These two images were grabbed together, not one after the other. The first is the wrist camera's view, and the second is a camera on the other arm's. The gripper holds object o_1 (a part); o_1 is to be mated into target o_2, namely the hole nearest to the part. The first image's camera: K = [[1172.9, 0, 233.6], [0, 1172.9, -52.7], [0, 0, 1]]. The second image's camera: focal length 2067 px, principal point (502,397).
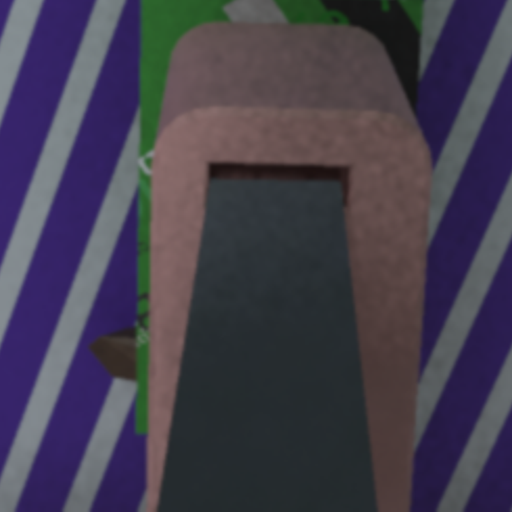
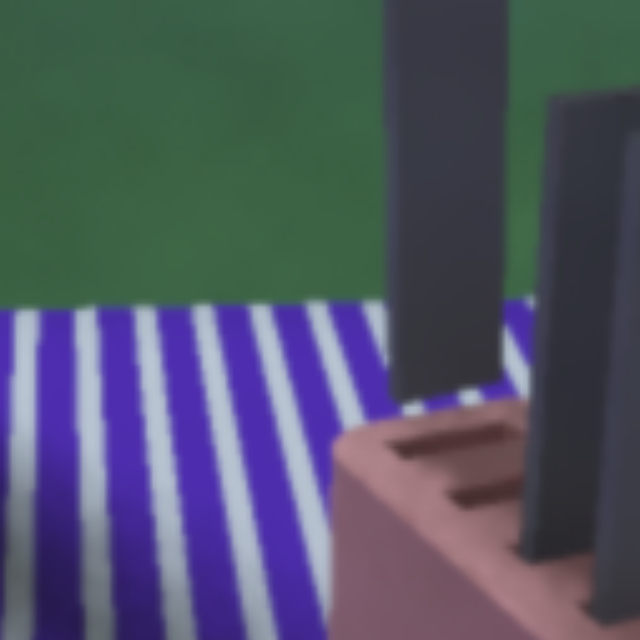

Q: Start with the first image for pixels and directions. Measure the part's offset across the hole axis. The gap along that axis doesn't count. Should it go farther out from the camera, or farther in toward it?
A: Farther out from the camera, 2.1 mm.
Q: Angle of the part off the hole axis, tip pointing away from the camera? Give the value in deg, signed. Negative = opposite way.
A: 0
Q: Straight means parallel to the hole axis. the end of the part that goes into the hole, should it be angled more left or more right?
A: left
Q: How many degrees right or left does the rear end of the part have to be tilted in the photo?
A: 3° right.
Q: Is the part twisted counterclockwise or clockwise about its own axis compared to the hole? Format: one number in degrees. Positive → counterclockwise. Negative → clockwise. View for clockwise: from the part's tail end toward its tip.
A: 2
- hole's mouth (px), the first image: (278,186)
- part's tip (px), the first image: (275,192)
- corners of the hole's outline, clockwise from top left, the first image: (207,163), (350,167), (348,208), (206,205)
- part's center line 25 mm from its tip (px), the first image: (273,285)
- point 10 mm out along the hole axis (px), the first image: (281,217)
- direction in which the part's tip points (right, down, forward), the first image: [0.04, -0.20, 0.98]
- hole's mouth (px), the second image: (455,438)
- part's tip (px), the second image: (445,390)
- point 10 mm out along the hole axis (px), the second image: (458,374)
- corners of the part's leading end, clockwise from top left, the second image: (387,398), (490,373), (503,382), (399,407)
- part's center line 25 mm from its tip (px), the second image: (446,224)
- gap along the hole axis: 6.8 mm
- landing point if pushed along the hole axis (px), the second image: (444,434)
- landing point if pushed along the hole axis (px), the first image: (273,172)
